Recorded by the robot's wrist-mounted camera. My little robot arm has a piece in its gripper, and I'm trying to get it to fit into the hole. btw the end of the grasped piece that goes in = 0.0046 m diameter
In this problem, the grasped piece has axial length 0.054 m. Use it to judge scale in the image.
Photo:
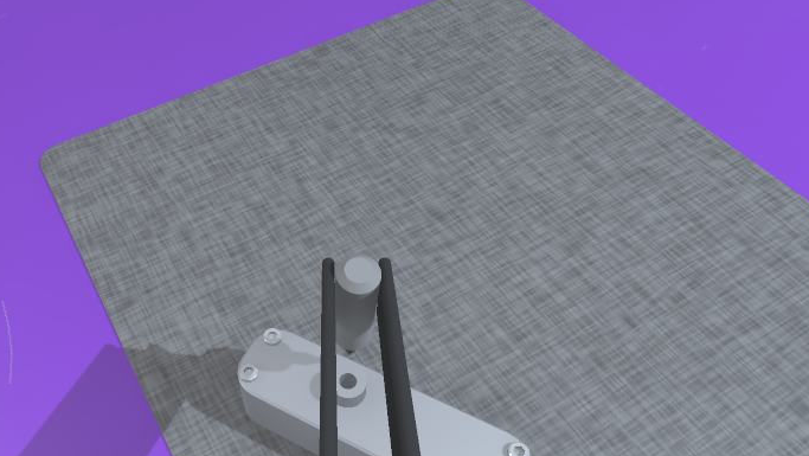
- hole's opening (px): (348, 381)
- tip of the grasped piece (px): (349, 353)
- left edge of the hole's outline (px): (339, 380)
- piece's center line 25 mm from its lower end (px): (353, 319)
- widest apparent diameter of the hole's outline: 18 px
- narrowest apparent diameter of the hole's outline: 16 px
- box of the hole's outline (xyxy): [339, 373, 356, 389]
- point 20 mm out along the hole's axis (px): (349, 347)
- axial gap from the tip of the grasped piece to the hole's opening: 1.4 mm
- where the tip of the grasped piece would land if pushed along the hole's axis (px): (349, 356)
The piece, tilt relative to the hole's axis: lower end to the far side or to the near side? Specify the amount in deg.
7 deg to the far side
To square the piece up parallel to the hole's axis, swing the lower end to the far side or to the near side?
near side
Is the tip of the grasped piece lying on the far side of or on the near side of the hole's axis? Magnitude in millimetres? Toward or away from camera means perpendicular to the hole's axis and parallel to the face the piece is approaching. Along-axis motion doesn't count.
8.6 mm to the far side
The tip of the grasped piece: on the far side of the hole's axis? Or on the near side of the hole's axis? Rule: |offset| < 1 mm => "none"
far side
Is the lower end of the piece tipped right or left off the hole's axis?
left
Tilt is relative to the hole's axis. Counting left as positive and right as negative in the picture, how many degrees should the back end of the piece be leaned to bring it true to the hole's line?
2°
